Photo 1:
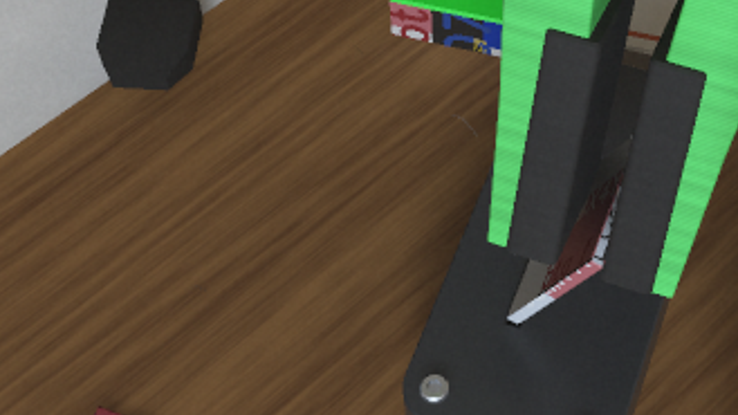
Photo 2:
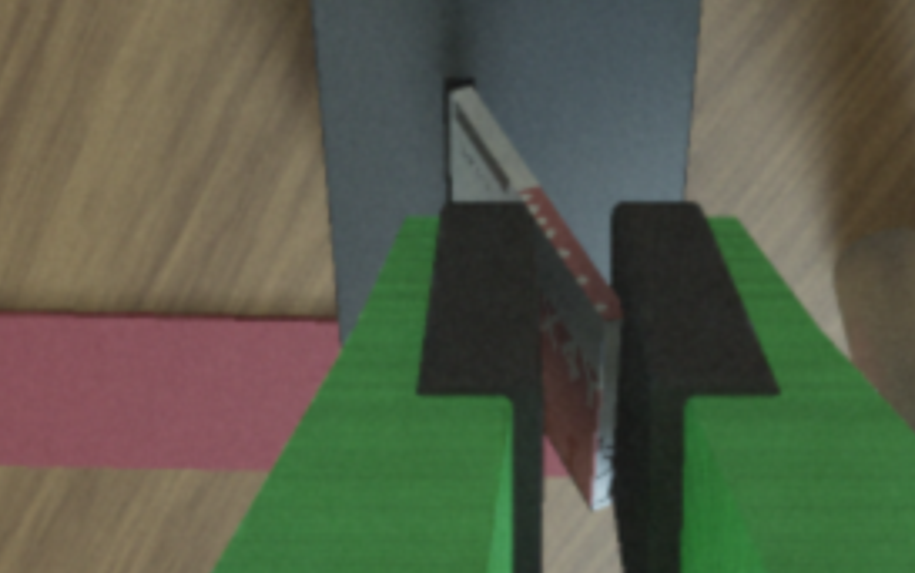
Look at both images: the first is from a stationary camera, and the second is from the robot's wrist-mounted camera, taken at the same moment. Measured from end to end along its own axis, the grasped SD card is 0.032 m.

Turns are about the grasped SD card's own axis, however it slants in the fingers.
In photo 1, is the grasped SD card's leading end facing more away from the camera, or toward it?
away
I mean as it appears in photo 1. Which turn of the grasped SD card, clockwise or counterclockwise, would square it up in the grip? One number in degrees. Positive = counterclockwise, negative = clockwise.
0.8
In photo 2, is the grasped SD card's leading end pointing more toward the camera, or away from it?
away
